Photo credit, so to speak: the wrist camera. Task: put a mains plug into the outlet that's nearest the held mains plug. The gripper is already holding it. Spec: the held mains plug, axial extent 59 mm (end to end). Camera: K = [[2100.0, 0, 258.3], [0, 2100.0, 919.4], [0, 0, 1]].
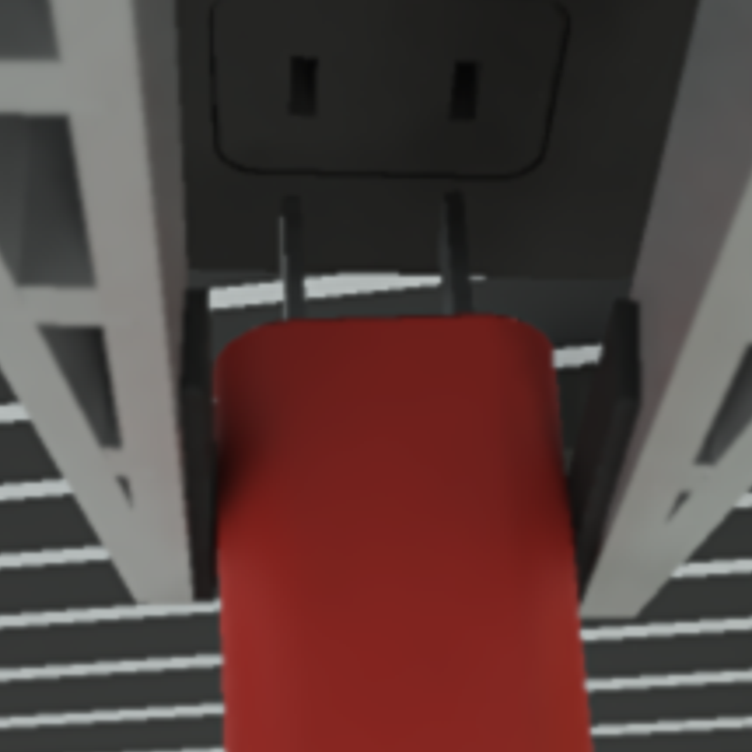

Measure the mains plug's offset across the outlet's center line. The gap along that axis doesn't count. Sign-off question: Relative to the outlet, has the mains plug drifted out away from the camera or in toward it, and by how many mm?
Out away from the camera, 4.8 mm
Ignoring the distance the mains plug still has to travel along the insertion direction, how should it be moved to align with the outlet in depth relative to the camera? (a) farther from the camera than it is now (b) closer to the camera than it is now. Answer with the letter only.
b
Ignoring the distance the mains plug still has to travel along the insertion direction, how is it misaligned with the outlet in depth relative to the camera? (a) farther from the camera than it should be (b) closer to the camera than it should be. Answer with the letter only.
a
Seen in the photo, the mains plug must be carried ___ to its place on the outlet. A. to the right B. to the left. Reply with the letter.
A
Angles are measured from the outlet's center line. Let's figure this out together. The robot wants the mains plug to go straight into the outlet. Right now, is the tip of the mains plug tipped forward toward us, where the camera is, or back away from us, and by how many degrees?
Back away from us, 3 degrees.
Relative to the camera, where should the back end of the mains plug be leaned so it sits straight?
Away from the camera
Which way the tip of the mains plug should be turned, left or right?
It should be turned to the right.
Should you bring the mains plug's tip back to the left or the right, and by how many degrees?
The right, 4°
